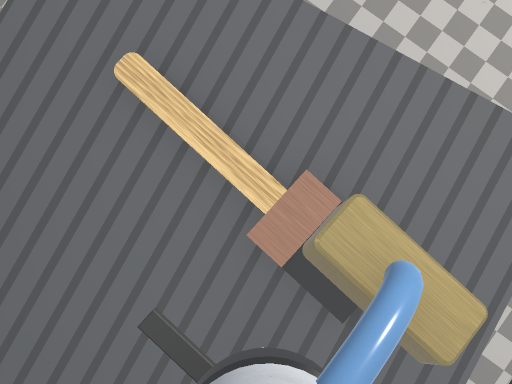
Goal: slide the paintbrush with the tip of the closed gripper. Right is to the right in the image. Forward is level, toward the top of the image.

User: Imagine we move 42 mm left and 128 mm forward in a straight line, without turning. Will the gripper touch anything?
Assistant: Yes.
